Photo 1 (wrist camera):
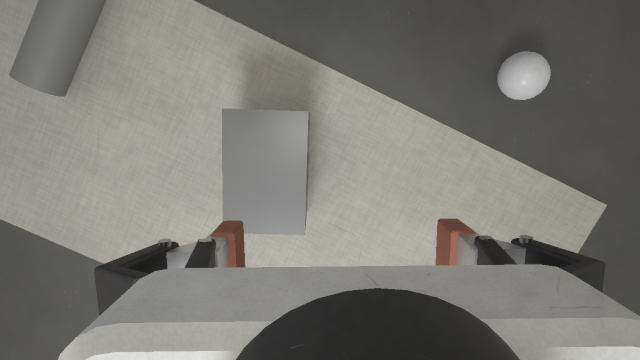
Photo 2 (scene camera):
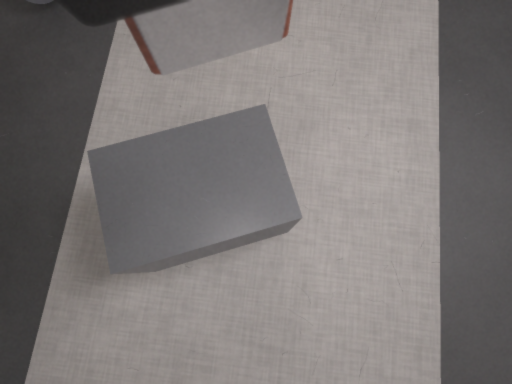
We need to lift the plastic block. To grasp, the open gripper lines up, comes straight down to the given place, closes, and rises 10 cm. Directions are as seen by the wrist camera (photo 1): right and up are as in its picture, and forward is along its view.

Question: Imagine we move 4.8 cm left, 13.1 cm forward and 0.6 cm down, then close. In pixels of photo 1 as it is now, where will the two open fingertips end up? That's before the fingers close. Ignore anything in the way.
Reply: (217, 226) and (327, 225)

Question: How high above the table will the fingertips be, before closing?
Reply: 3.0 cm

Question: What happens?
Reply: It's held firmly, and lifts cleanly.

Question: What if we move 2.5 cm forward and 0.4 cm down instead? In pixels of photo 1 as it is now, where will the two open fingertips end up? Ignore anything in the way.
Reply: (254, 247) and (421, 245)

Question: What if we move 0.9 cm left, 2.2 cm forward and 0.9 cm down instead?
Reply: (235, 257) and (405, 256)

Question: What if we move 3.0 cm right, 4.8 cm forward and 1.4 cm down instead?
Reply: (310, 257) and (460, 255)

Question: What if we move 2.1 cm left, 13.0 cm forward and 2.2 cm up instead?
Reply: (250, 191) and (360, 190)
